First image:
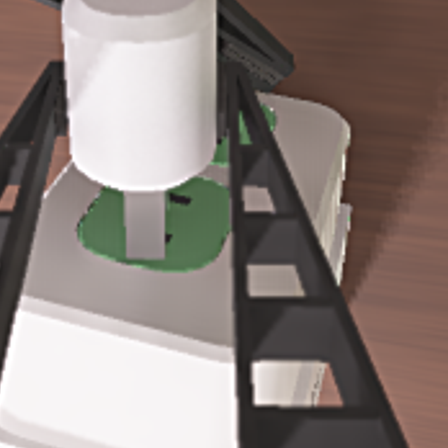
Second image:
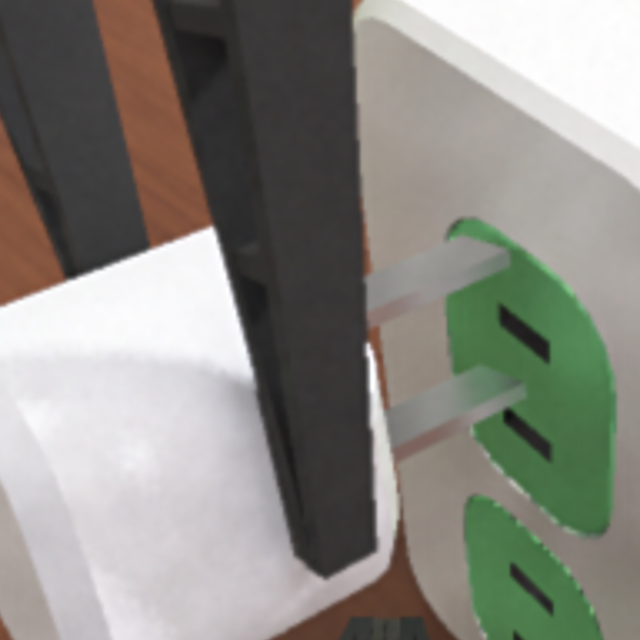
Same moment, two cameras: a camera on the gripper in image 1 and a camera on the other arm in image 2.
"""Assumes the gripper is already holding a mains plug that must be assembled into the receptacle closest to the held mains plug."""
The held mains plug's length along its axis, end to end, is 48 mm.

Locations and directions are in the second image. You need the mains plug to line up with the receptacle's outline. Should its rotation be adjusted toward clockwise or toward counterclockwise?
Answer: It should be adjusted toward clockwise.
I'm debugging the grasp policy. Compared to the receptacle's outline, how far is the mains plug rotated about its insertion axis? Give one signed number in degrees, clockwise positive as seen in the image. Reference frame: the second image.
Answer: -15°
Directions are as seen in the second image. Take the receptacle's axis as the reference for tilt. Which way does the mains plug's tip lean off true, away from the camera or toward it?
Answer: Away
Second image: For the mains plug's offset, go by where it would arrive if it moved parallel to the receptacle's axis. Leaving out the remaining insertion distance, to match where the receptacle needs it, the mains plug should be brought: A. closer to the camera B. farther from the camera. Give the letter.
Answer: B
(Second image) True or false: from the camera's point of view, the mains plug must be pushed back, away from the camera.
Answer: True
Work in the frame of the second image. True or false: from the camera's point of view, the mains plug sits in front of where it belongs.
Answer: True
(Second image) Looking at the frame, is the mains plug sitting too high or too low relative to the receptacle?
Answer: Too high
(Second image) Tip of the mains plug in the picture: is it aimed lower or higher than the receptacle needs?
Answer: lower
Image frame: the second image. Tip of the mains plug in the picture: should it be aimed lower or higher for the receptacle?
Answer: higher
